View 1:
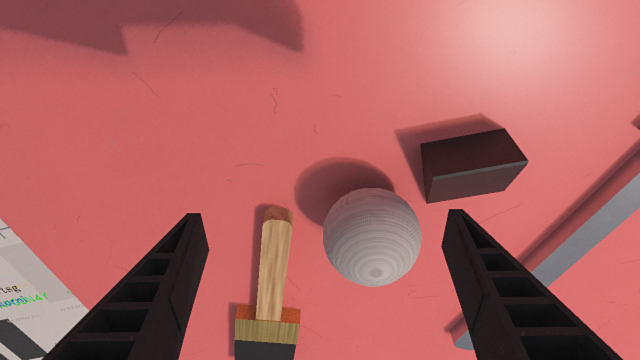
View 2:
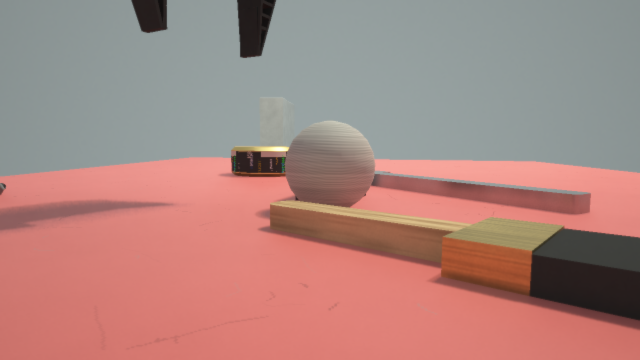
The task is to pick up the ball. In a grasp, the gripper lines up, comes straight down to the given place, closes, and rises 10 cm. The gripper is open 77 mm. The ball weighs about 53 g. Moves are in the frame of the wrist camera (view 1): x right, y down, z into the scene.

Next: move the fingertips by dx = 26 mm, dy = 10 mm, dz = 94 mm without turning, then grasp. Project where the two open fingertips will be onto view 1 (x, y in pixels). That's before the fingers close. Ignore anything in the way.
[300, 228] and [441, 226]

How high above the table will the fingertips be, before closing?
32 mm

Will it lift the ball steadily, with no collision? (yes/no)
yes

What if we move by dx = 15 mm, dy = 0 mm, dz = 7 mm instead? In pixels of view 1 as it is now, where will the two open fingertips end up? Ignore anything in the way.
[254, 229] and [481, 225]

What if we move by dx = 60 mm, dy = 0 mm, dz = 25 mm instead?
[381, 223] and [584, 220]

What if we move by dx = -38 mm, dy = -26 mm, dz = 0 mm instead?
[86, 151] and [325, 147]
